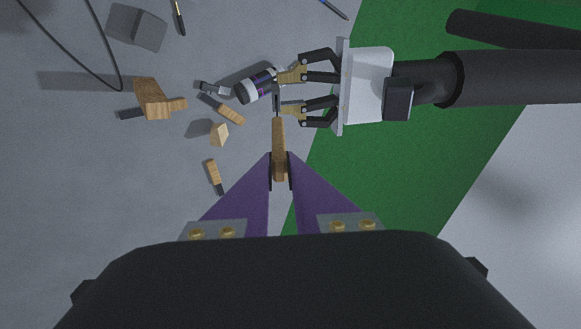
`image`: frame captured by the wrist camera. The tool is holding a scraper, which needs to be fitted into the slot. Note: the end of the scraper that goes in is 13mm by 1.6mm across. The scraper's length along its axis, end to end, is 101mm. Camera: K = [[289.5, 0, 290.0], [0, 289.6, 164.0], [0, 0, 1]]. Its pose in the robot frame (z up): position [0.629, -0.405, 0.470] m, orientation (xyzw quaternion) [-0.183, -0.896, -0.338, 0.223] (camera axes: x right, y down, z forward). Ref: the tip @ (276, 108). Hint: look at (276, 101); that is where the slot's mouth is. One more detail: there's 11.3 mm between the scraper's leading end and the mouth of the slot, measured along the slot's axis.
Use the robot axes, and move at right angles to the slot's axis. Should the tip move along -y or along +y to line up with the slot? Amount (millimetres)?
1.7 mm -y
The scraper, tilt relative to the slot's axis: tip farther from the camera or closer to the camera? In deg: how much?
1 deg closer
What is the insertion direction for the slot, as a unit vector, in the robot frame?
[-0.43, 0.21, -0.88]
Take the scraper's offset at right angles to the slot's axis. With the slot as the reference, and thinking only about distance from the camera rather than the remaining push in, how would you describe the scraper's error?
Further from the camera than the target
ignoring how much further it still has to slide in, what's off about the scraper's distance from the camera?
it's too far
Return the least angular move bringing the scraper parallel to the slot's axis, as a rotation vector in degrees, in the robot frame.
[1, 0, 0]
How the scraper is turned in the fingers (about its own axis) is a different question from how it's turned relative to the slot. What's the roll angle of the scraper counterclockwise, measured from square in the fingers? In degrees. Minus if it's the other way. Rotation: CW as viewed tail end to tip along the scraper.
0
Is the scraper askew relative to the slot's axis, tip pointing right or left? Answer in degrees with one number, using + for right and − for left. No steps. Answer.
0
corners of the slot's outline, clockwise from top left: (274, 94), (277, 94), (277, 109), (275, 109)
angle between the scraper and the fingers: 15 deg
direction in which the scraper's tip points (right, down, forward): [-0.06, -0.54, 0.84]
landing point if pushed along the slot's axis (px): (276, 103)
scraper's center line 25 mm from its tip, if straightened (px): (277, 119)
